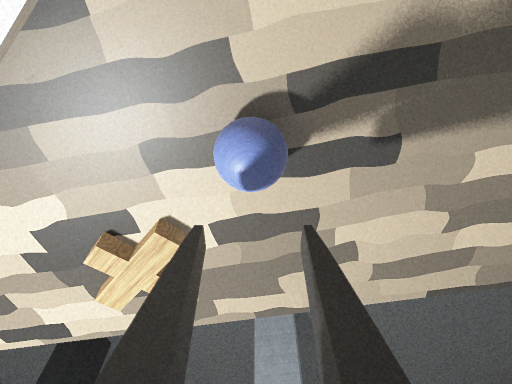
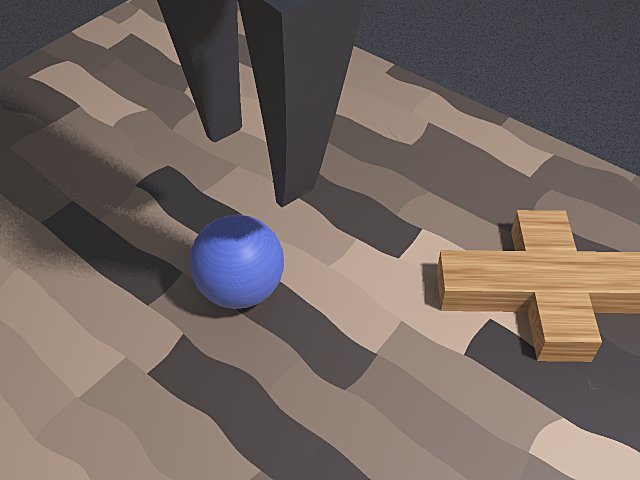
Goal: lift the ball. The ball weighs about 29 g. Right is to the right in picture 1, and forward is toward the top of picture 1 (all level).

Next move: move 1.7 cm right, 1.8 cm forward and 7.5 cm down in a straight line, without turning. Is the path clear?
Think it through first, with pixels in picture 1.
Path of the gripper's tip: (253, 235) to (278, 139)
Height above the table: 7.4 cm to -0.1 cm
After 3.7 cm, a finger hits the ball at (224, 173).
Answer: No
